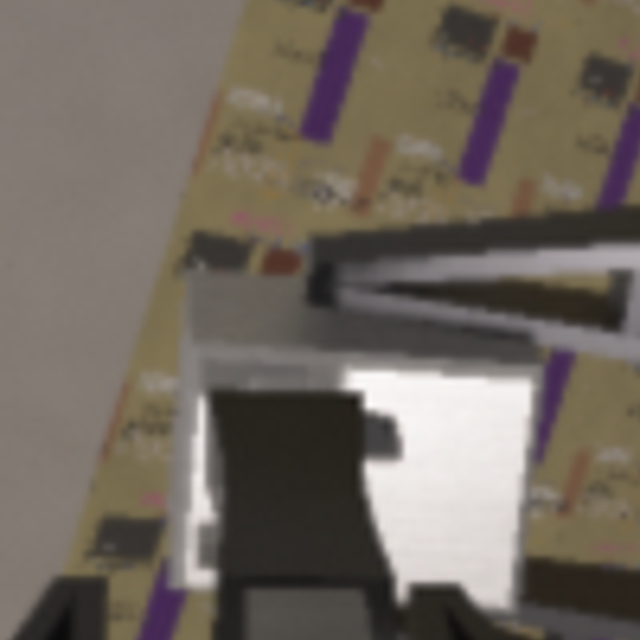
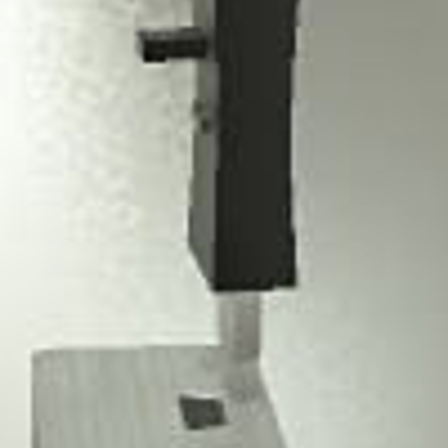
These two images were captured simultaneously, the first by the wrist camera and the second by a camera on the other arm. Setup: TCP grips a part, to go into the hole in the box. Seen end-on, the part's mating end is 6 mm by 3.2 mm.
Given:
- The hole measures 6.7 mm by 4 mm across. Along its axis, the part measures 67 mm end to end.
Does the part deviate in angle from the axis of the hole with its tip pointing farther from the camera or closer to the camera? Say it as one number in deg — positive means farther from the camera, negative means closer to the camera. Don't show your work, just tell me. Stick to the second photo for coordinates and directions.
-1
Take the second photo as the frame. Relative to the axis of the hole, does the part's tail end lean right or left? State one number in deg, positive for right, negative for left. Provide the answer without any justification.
-1
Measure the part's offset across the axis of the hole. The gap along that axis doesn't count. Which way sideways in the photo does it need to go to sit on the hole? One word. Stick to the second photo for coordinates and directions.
left
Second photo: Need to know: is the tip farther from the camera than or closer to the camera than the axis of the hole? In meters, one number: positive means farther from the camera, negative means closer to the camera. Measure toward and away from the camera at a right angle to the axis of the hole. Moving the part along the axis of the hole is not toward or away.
0.008
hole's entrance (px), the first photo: (361, 435)
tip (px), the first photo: (280, 391)
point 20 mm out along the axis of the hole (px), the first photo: (382, 542)
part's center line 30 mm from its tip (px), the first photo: (297, 560)
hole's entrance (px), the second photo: (204, 410)
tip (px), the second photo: (240, 350)
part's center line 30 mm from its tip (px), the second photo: (242, 50)
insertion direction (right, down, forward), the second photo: [0.01, 0.96, 0.29]
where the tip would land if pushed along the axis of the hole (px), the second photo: (239, 373)
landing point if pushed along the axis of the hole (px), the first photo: (278, 380)
